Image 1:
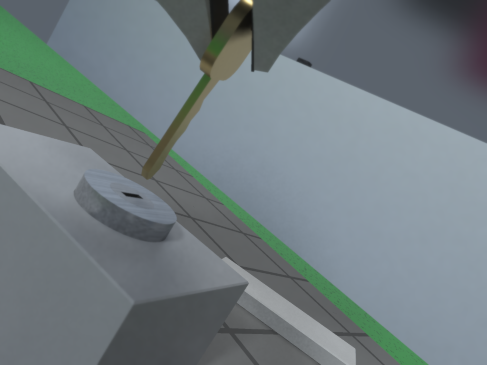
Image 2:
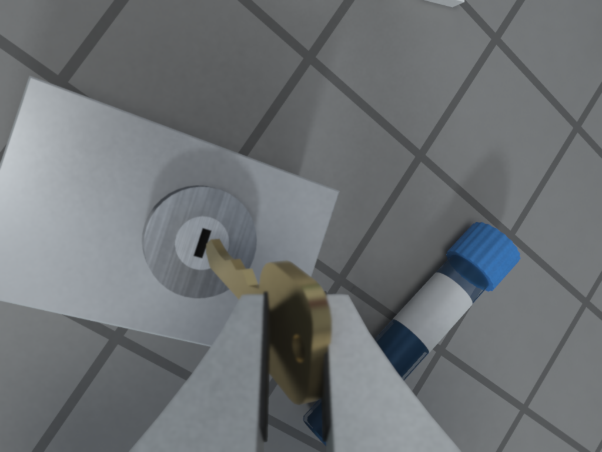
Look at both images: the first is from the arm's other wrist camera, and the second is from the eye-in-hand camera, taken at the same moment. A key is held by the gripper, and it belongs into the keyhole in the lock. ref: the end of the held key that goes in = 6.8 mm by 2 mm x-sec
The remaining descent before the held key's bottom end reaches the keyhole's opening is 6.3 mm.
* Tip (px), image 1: [145, 176]
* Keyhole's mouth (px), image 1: [132, 195]
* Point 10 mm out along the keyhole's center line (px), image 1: [151, 163]
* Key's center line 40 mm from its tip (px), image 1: [233, 46]
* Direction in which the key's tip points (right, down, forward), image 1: [-0.58, 0.76, 0.31]
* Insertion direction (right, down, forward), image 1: [-0.52, 0.84, 0.13]
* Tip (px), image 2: [210, 248]
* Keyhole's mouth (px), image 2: [202, 243]
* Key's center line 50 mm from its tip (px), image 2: [316, 356]
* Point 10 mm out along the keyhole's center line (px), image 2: [210, 250]
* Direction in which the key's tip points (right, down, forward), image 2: [-0.45, -0.28, 0.85]
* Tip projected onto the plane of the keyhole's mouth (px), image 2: [205, 243]
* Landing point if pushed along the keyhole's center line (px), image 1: [134, 197]

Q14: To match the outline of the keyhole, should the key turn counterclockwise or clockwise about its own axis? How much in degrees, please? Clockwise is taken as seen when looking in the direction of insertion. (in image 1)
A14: Clockwise, 20°

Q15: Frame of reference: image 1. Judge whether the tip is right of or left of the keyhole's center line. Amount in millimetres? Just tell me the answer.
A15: Right, 1 mm

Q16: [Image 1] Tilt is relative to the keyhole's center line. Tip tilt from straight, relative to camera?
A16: 11° away from the camera.

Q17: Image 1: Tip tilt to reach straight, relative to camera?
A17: 11° toward the camera.

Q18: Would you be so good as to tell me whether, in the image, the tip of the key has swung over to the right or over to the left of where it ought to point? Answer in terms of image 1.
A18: It has swung 3° over to the left.

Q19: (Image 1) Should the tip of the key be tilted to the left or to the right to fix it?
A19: The tip should be tilted to the right.

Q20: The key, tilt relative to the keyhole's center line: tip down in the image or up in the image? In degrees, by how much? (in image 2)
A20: Up, 10°

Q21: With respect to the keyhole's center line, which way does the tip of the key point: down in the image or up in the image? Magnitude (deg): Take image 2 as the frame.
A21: Up, 10°
